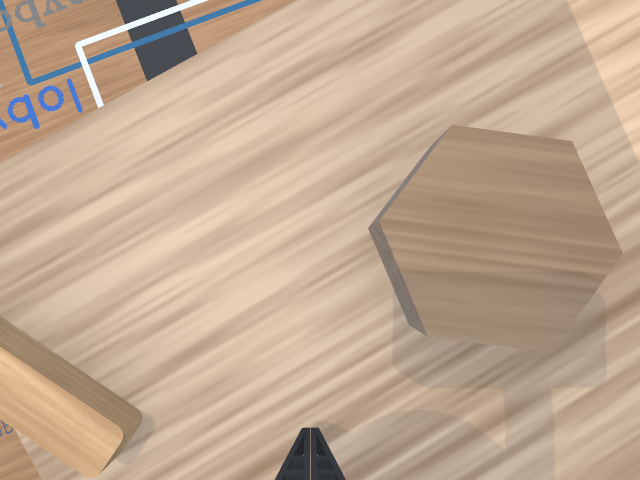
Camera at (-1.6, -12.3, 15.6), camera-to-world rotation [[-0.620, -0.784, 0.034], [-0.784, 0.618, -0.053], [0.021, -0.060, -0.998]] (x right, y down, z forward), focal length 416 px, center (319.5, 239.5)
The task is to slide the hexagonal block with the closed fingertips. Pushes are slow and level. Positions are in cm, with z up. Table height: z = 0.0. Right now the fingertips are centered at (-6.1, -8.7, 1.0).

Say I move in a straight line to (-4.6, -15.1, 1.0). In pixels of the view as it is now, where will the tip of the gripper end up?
(425, 284)

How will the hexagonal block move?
It slides along with almost no turn.
